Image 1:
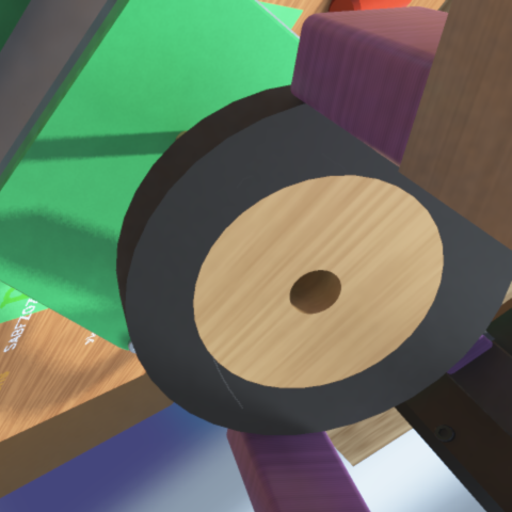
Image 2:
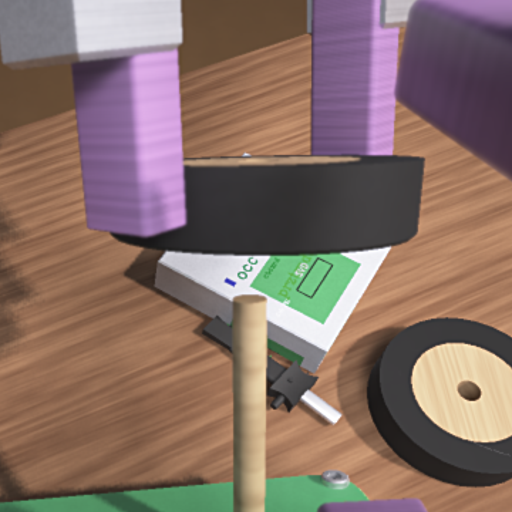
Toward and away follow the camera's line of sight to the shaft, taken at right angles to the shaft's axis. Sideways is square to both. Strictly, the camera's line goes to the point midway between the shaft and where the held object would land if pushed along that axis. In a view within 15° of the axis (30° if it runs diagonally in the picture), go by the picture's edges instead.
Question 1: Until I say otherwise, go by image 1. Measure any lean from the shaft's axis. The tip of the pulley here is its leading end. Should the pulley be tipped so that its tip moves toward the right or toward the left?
Its tip should move toward the right.
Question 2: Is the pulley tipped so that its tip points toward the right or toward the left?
Its tip points toward the left.
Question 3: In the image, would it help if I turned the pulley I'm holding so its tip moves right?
Yes
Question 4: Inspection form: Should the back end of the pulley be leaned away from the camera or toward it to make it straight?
The back end should be leaned 3° away from the camera.
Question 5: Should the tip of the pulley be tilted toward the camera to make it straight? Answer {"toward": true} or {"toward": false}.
{"toward": true}
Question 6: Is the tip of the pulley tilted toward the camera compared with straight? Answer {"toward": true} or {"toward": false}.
{"toward": false}
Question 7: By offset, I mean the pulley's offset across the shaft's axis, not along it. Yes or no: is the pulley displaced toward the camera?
Yes
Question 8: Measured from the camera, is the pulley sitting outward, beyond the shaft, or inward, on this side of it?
Inward
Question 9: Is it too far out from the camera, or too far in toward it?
Too far in toward the camera, 3 mm.
